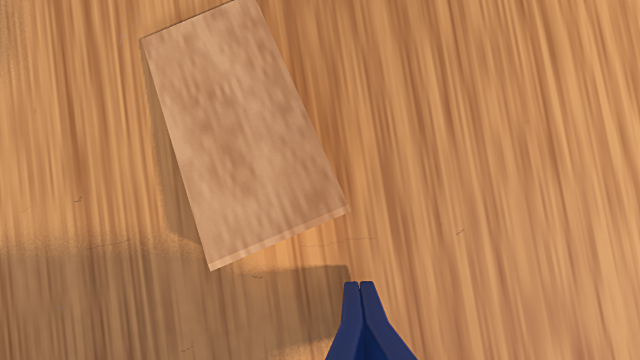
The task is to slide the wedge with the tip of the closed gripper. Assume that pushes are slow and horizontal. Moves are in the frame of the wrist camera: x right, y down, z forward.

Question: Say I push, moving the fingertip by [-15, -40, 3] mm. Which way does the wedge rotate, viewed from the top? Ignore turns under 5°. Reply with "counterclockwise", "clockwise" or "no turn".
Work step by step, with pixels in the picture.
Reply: The push goes from [358, 311] to [313, 187].
In the picture, it goes mostly up.
The center of mass is at [251, 150].
The push's line passes right of the center of mass.
Pushing up, right of the center of mass, turns it counterclockwise.
Answer: counterclockwise

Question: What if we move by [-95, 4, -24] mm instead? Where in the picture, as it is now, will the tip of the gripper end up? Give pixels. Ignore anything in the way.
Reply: [14, 353]
